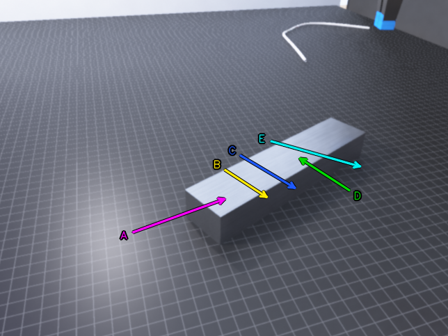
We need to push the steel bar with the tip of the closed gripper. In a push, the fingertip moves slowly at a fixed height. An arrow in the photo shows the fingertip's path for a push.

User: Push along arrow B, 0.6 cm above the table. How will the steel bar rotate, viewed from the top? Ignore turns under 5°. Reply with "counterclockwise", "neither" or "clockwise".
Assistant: counterclockwise
